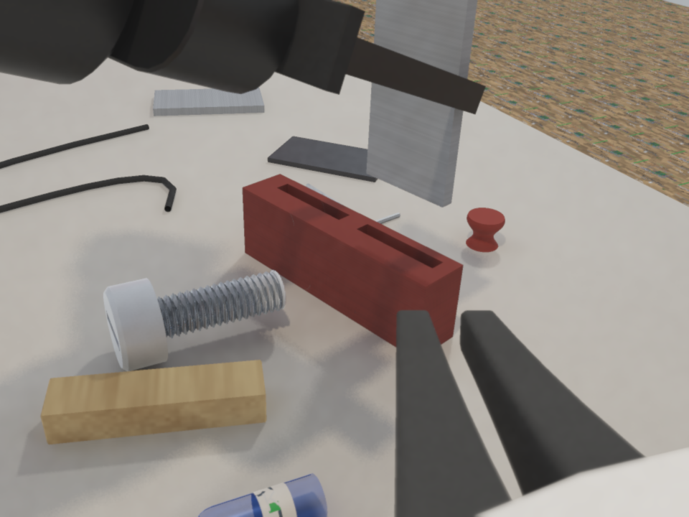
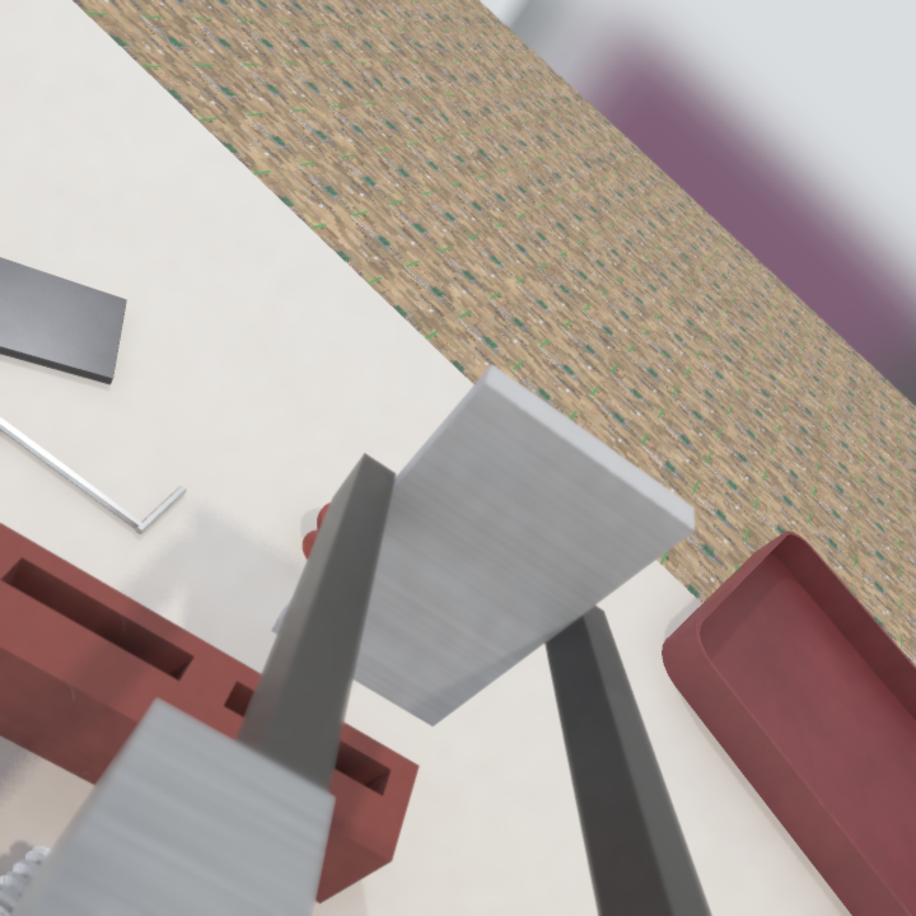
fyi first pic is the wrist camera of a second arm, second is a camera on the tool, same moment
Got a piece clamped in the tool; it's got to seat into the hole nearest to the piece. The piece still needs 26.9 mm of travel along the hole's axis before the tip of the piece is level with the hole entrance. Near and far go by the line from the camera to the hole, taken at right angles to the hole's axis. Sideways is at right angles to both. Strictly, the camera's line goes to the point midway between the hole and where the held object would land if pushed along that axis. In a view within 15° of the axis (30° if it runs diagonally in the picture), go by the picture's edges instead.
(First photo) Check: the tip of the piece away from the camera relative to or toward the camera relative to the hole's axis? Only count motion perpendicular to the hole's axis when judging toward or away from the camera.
Away
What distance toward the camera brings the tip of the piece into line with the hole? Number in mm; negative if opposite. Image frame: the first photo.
+6.4
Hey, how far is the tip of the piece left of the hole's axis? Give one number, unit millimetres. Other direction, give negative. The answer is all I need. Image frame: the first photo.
-1.8
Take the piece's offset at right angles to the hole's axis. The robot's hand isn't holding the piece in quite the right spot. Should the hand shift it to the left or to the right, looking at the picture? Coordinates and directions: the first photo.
It should shift it to the left.
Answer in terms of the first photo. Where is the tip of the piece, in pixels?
(407, 188)
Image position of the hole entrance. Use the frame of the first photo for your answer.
(398, 245)
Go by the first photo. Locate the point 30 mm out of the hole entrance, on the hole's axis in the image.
(403, 187)
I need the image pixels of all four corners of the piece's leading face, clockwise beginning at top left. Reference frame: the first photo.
(366, 173), (375, 170), (451, 203), (442, 208)
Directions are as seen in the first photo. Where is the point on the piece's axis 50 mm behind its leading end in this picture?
(417, 81)
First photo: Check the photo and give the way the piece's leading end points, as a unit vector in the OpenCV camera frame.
[-0.04, 0.85, 0.52]
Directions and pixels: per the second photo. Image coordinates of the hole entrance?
(310, 738)
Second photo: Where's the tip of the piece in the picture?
(357, 669)
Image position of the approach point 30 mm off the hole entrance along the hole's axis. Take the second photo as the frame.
(364, 690)
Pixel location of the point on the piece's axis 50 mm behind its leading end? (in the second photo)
(470, 564)
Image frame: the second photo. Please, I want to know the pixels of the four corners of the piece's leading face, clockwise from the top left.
(281, 611), (438, 706), (432, 727), (270, 631)
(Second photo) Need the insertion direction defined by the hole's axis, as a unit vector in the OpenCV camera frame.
[-0.54, 0.59, 0.60]
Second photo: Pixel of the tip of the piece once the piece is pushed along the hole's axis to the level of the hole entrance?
(310, 714)
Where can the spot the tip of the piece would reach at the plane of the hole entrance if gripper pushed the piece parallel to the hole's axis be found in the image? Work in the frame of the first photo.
(402, 238)
